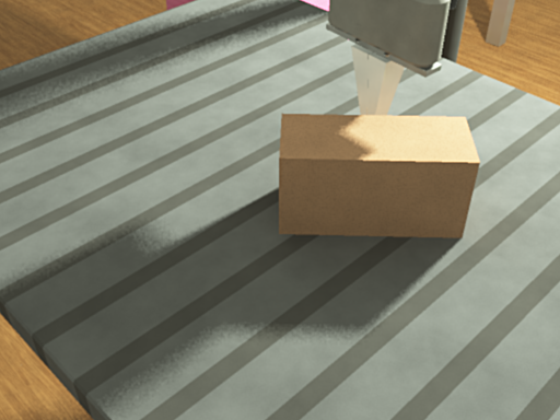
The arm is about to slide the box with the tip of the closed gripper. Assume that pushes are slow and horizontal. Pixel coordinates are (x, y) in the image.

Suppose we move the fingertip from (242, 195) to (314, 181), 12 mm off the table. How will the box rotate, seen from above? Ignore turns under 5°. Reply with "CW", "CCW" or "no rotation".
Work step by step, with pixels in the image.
In the image, it goes mostly right.
The center of mass is at (371, 175). Projected to the push's height, it's at (369, 201).
The push's line passes above the center of mass.
Pushing right, above the center of mass, turns it clockwise.
Answer: CW
